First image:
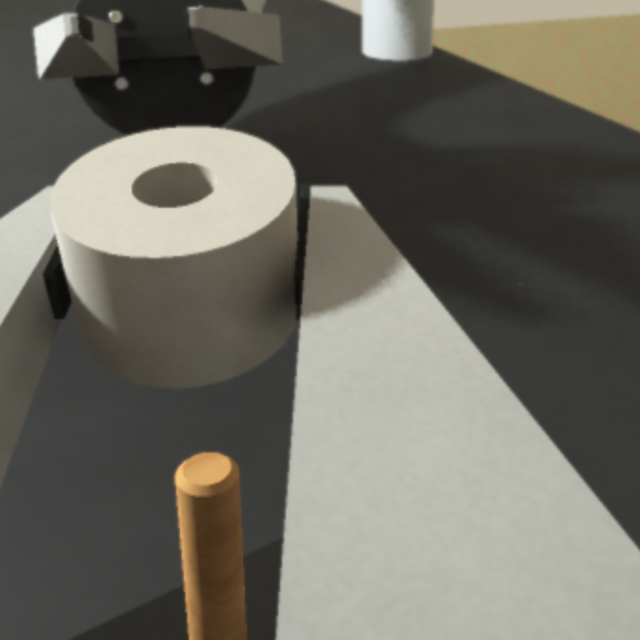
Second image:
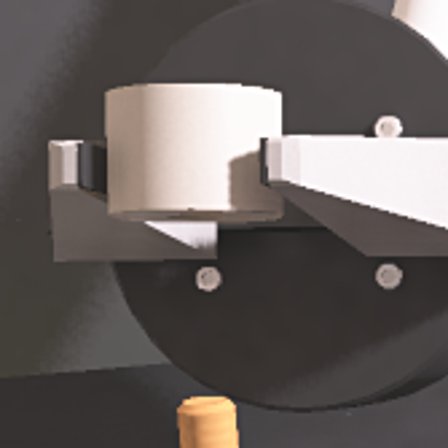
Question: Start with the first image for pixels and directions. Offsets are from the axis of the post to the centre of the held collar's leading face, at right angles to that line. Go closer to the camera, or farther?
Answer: Farther.

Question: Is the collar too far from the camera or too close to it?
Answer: Too close to the camera, by 3.8 mm.

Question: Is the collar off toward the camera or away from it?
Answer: toward

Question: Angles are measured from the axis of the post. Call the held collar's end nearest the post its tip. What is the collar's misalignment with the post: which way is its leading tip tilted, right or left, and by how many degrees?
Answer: Right, 3 degrees

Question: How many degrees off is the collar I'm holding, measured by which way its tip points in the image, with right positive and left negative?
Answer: 3°

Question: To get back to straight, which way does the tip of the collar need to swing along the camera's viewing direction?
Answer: Toward the camera
